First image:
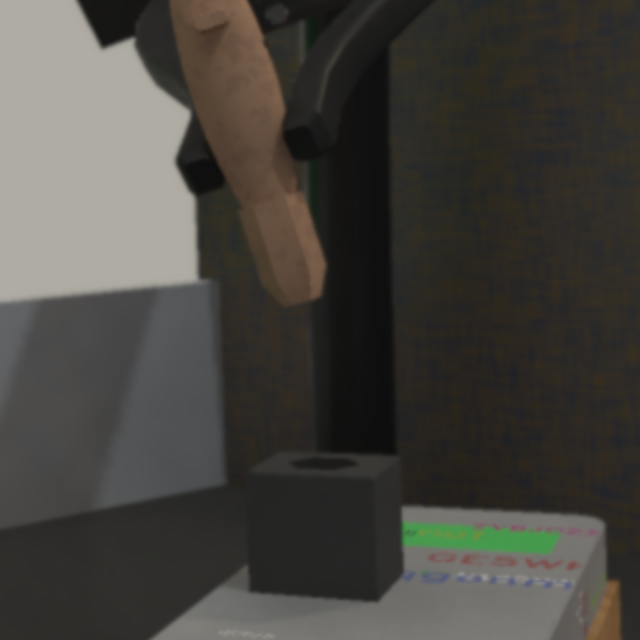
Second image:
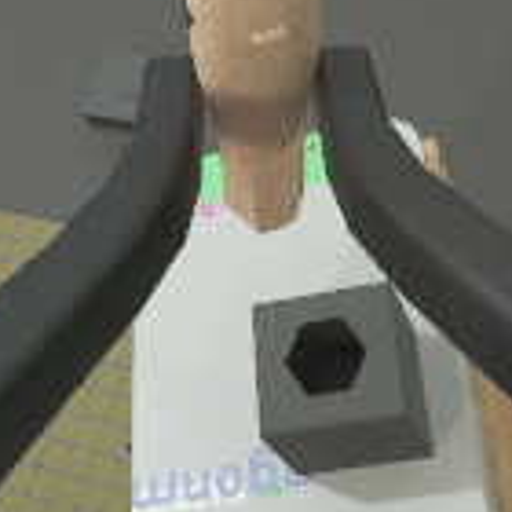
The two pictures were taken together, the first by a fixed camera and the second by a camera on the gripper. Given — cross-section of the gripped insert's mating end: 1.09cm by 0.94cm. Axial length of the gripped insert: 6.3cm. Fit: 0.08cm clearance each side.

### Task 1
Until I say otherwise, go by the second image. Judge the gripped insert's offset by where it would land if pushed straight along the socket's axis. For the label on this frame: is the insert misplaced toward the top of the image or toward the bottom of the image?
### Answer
Top
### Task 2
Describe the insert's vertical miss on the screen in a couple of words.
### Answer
Too far up
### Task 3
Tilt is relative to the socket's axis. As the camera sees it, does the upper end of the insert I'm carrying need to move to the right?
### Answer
No
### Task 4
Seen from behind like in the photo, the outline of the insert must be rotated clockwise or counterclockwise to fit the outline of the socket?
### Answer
clockwise
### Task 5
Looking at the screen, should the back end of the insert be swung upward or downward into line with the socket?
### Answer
downward
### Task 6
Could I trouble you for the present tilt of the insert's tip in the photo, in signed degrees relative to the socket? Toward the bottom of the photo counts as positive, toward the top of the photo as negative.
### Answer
+4°
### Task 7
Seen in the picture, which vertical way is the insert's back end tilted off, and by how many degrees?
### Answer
Up, 4°
